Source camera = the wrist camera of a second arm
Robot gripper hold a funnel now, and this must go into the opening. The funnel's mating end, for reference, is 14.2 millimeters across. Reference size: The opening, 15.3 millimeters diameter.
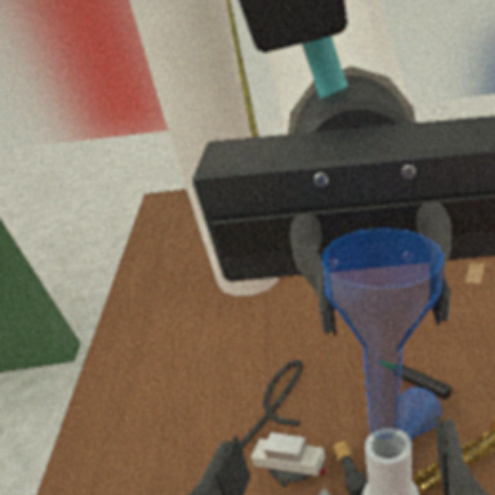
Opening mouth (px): (388, 445)
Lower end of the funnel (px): (383, 429)
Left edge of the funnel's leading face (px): (369, 430)
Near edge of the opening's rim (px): (388, 458)
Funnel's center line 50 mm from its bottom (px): (383, 329)
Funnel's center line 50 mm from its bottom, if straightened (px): (377, 330)
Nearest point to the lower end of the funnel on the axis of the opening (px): (387, 428)
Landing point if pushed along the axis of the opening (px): (384, 446)
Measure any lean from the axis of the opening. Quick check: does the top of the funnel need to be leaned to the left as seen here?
Yes.
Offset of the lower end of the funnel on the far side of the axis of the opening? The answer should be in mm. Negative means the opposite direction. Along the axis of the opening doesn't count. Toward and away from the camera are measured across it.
-0.8
